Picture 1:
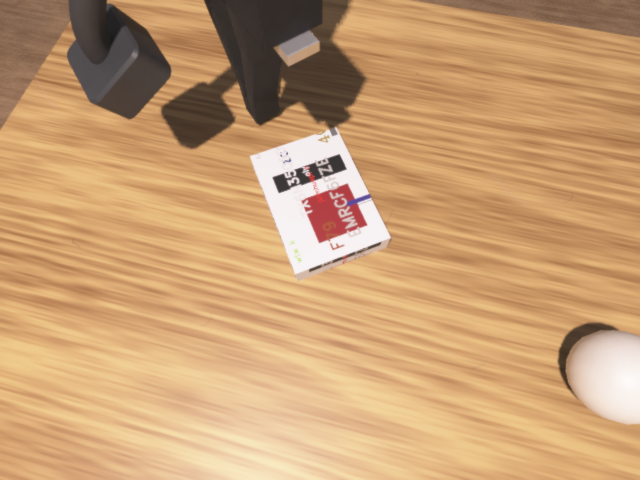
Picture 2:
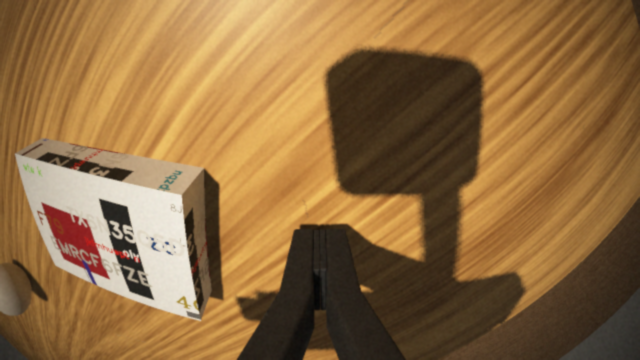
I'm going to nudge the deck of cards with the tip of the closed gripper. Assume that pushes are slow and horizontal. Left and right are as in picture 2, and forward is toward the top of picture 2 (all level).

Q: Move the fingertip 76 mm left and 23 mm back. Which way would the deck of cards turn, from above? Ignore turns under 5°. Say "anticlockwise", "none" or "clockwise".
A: clockwise

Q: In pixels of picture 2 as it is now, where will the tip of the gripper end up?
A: (152, 279)

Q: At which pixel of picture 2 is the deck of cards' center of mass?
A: (105, 229)
